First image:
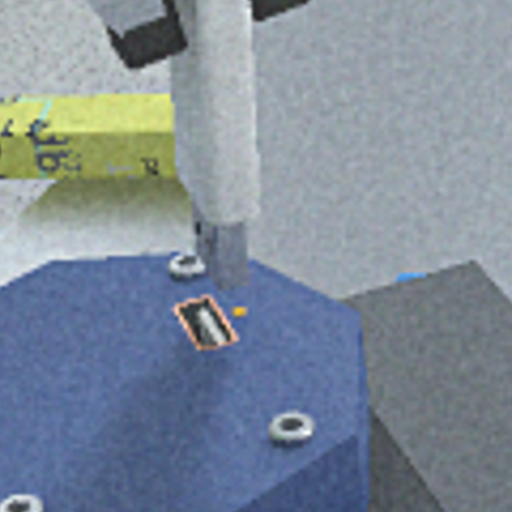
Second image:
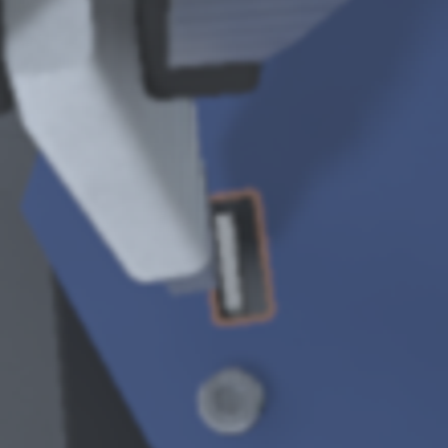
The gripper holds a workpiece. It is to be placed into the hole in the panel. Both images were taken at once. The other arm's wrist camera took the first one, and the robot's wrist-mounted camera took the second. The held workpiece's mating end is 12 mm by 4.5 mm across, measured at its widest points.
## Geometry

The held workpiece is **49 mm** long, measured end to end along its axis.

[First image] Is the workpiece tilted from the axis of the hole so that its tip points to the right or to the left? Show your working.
Tip at (221, 268)
30 mm back along its center line: (211, 79)
If it were straight, that would be at (193, 80)
The difference has a component of 17.6 px to the right
At about 7.44 px/mm, that's 17.6 / 7.44 = 2.4 mm
Its upper end leans asin(2.4 / 30) = 5° that way, so its tip points to the left
Answer: left
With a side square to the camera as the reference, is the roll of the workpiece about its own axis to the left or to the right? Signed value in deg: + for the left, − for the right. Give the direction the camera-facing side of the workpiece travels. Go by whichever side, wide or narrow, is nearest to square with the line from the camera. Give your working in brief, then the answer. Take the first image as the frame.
Across its tip, its midline runs from (206, 271) to (236, 265)
Square to the camera, that would run from (205, 269) to (237, 267)
So it's rolled about 16° to the right
Answer: -16
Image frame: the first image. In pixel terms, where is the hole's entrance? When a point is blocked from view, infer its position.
(205, 323)
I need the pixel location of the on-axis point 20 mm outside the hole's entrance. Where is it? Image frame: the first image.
(186, 204)
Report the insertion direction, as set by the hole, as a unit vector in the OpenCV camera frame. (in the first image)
[0.09, 0.85, 0.52]
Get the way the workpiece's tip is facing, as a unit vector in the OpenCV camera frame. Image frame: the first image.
[0.01, 0.85, 0.52]
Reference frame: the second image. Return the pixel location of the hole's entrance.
(236, 257)
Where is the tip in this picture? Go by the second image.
(189, 231)
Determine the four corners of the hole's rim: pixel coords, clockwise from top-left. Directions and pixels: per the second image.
(205, 201), (254, 194), (269, 314), (218, 321)
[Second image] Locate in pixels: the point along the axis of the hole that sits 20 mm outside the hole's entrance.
(213, 181)
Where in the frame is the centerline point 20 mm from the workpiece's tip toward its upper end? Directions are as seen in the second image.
(140, 146)
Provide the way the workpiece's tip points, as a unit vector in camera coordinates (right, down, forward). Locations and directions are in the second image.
[0.20, 0.34, 0.92]
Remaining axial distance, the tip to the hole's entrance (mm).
8.3 mm
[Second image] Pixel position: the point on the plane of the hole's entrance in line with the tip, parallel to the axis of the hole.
(200, 261)
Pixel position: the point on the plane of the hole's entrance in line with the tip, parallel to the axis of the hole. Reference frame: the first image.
(228, 317)
